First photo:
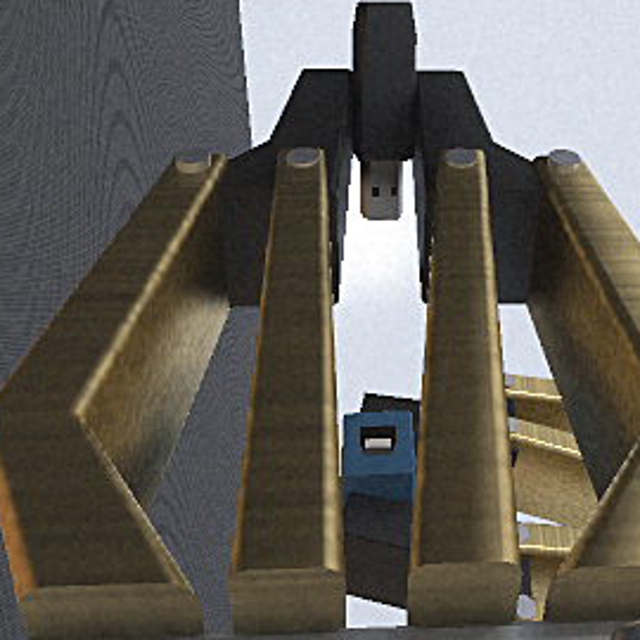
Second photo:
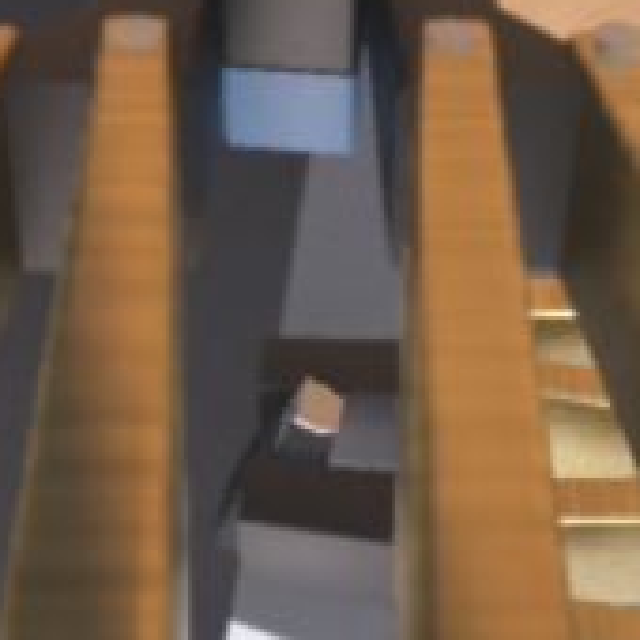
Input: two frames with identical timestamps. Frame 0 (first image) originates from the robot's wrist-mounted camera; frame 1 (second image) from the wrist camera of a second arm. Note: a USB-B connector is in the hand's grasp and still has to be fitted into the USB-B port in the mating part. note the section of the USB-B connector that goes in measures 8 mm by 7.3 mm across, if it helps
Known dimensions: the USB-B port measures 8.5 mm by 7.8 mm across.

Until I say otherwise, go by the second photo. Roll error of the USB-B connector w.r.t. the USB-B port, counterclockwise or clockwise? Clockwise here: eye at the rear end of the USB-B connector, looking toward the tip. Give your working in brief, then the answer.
Across its tip, its midline runs from (300, 398) to (341, 416)
Matched to the USB-B port, that would run from (299, 400) to (341, 413)
So it's rolled about 7° counterclockwise
=> counterclockwise
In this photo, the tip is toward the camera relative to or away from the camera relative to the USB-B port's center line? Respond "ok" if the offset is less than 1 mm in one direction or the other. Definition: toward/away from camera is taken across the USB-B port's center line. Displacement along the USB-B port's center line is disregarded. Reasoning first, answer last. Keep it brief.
The second photo: tip at (320, 407), USB-B port at (298, 102)
The first photo: tip at (381, 215), USB-B port at (378, 440)
Let g be the gap along the axis, d the offset away from the second photo's camera, and s the offset to the right in the second photo
s ≈ 2.9 mm
In the second photo it looks 48.8 mm out along the axis: 0.72 g - 0.69 d + 0.01 s = 48.8
In the first photo it looks 0.2 mm across the axis (right is positive): -0.99 d - 0.1 s = 0.2
Solving: g = 67.3 mm, d = -0.5 mm
=> ok
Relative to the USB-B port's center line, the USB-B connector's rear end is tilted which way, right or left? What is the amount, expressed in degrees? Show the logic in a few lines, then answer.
Tip at (320, 407)
10 mm back along its center line: (300, 438)
If it were straight, that would be at (320, 441)
The difference has a component of 20.0 px left
At about 5.93 px/mm, that's 20.0 / 5.93 = 3.4 mm
Its rear end leans asin(3.4 / 10) = 20° that way, so its tip points right
=> left, 20 degrees
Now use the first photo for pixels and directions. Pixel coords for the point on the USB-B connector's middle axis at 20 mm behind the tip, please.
(382, 114)
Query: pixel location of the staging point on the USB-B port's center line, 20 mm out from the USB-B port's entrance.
(378, 379)
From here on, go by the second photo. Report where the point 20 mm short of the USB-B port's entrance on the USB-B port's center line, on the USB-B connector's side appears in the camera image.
(300, 208)
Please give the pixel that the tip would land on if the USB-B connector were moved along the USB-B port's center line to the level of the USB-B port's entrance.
(321, 105)
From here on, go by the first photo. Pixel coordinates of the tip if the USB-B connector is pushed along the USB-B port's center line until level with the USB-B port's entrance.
(378, 451)
